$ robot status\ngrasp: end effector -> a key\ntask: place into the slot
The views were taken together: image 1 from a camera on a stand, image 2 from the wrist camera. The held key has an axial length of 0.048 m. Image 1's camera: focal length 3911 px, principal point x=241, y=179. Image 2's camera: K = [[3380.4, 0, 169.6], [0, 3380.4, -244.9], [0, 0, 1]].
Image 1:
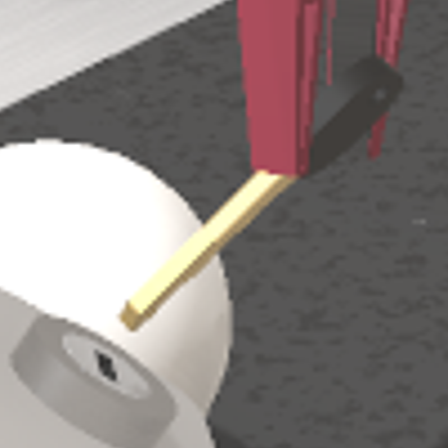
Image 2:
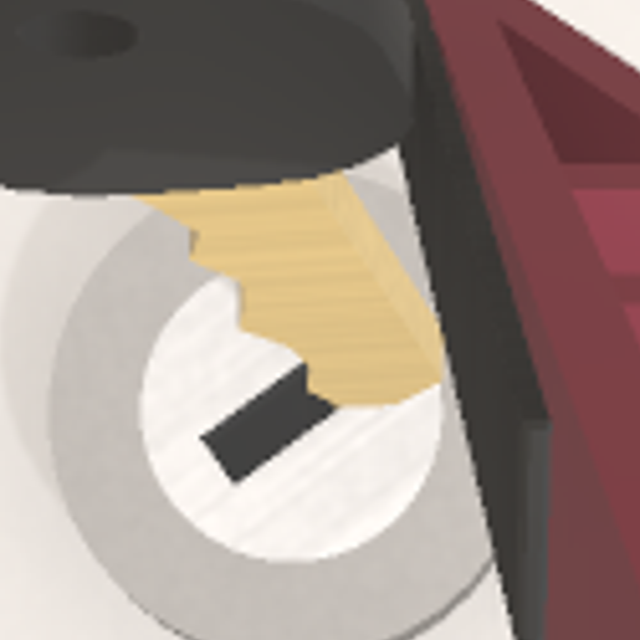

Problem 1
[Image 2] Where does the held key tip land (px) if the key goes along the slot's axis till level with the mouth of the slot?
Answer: x=372, y=404

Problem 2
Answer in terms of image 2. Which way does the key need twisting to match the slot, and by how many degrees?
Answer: Counterclockwise, 35°

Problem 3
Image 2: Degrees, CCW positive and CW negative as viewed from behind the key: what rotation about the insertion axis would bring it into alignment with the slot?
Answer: 35°

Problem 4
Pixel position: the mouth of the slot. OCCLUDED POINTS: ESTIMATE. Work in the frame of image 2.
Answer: x=290, y=407

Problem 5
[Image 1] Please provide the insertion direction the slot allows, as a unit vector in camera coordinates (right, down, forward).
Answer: [-0.55, 0.80, 0.22]

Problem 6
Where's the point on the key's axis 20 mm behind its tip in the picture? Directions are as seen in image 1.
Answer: x=235, y=218

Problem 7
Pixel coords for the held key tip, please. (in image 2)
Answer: x=367, y=381

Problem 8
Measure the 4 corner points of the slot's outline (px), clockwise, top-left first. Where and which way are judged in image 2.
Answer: x=199, y=437, x=346, y=329, x=382, y=377, x=234, y=486

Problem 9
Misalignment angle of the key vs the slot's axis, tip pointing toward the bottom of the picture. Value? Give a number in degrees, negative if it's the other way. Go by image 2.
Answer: 8

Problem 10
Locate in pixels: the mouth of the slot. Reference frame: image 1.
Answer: x=106, y=366

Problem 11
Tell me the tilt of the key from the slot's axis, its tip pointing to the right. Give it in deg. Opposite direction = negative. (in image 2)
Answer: 10

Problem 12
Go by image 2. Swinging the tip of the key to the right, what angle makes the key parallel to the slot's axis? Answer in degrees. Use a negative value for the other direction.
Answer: -10

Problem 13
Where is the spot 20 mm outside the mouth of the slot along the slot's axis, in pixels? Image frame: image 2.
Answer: x=265, y=338

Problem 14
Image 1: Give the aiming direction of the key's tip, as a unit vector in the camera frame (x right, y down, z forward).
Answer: [-0.71, 0.70, 0.09]

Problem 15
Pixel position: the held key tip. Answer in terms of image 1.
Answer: x=125, y=325

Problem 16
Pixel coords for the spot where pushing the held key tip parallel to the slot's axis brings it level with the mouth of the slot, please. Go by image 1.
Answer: x=95, y=368

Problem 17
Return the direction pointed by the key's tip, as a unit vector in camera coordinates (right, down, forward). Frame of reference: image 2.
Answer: [0.26, 0.45, 0.85]

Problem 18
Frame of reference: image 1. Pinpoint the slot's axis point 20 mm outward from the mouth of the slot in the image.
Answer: x=189, y=245

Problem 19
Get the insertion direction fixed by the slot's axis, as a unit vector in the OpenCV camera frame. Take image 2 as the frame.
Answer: [0.09, 0.32, 0.94]
